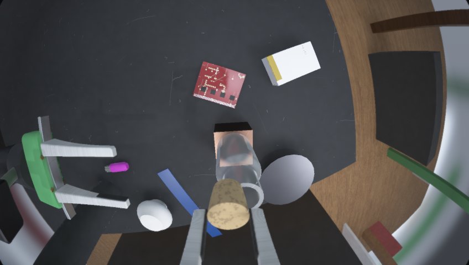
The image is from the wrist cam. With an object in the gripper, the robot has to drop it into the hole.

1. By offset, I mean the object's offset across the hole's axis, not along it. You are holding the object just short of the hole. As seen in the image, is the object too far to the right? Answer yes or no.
No

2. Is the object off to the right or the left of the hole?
It's off to the left.

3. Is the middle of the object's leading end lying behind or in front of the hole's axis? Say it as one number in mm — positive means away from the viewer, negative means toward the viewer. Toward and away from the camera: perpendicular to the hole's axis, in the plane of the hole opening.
-12.5

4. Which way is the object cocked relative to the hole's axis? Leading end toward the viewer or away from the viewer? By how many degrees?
1.8° toward

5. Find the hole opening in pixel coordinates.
(243, 199)

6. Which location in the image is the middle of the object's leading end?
(227, 190)

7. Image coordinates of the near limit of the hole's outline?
(242, 186)

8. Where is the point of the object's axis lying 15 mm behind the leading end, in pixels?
(228, 205)

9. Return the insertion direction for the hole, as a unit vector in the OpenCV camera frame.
[-0.08, -0.30, 0.95]

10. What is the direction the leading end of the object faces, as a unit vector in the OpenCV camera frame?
[-0.05, -0.33, 0.94]

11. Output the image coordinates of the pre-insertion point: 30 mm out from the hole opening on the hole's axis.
(249, 229)

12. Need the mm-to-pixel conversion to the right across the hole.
1.3

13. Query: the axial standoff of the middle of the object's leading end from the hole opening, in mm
2.1

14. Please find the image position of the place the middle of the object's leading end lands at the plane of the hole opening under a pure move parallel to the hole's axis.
(227, 188)

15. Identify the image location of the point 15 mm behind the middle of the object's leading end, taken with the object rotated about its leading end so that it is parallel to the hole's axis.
(228, 204)
